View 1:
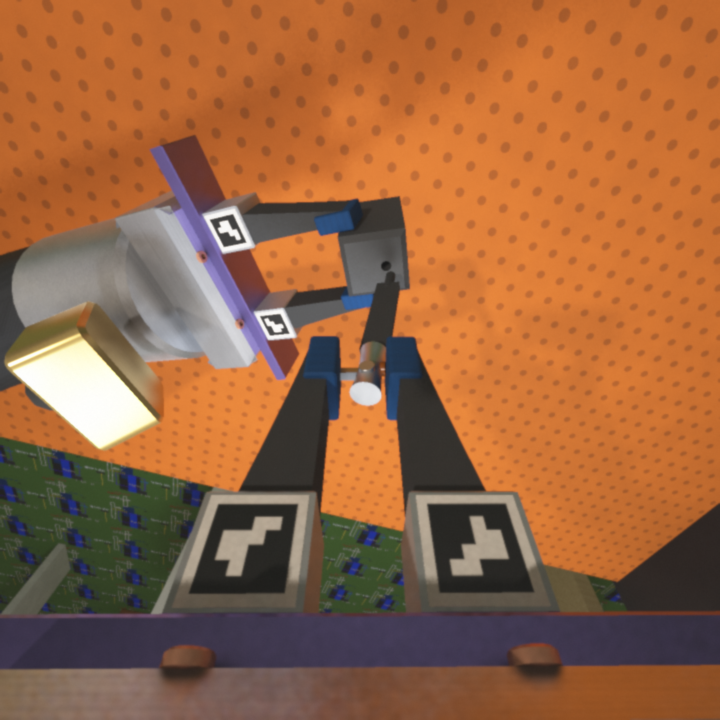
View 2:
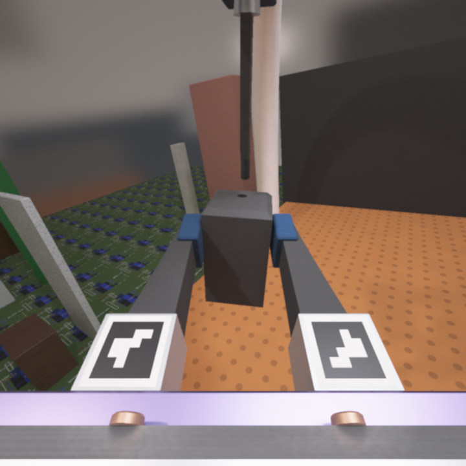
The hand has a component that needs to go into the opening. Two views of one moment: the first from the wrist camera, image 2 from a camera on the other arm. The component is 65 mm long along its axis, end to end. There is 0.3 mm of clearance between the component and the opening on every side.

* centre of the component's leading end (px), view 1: x=390, y=275
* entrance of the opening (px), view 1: x=386, y=266
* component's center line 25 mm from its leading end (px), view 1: x=383, y=309
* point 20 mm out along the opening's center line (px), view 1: x=387, y=290
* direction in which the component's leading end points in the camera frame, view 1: [0.15, -0.63, 0.76]
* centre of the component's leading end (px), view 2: x=245, y=178
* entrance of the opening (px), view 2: x=242, y=195
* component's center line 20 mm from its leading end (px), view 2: x=245, y=124
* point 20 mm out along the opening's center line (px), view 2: x=244, y=144
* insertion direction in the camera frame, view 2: [-0.03, 0.88, 0.48]
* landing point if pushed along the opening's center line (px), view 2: x=244, y=194
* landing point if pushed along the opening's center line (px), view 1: x=390, y=267

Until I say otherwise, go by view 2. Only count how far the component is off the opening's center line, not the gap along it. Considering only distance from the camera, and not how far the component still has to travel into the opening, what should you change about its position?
Move it closer to the camera

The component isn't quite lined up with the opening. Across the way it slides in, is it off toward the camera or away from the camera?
away

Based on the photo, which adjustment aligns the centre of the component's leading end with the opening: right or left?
left

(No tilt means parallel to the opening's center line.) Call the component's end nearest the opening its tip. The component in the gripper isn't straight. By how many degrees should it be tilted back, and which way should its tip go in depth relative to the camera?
7°, tip toward the camera

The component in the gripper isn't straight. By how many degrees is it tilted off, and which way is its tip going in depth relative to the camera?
7°, tip away from the camera

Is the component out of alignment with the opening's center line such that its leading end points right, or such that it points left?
right

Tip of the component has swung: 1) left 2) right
2
